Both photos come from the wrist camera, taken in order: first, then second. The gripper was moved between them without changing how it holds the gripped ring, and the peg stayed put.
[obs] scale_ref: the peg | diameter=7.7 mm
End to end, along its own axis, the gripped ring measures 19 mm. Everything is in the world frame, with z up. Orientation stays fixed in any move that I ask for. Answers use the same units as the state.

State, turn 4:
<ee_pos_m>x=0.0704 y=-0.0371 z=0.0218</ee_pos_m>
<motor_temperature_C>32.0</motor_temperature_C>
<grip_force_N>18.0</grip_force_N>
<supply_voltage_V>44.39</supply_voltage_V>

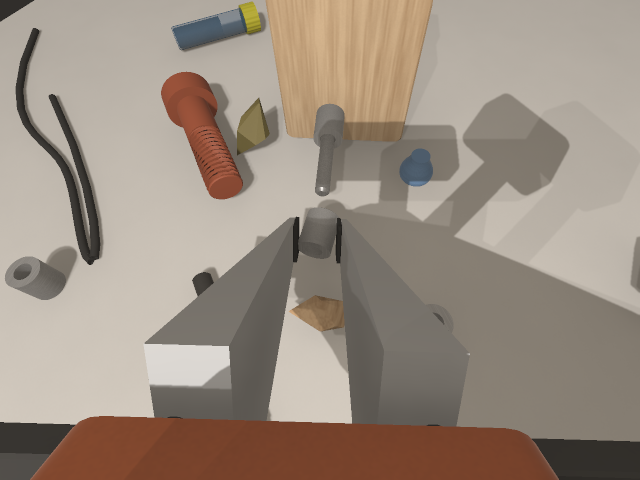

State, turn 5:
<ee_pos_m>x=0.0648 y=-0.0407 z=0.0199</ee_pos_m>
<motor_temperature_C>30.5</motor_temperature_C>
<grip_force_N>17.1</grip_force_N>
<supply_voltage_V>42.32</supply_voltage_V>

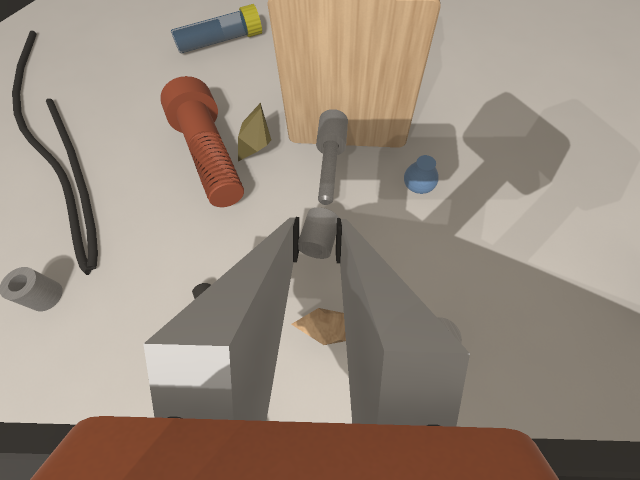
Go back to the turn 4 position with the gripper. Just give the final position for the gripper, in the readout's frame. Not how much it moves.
x=0.0704 y=-0.0371 z=0.0218
